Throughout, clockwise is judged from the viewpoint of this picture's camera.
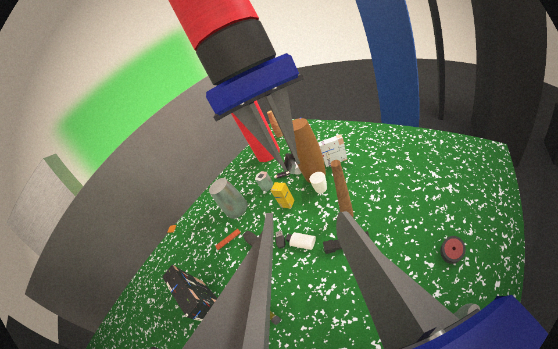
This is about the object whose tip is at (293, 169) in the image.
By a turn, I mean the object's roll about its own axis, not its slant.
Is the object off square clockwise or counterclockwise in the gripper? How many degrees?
32° clockwise
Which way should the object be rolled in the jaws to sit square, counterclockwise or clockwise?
counterclockwise
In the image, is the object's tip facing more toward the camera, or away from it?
toward
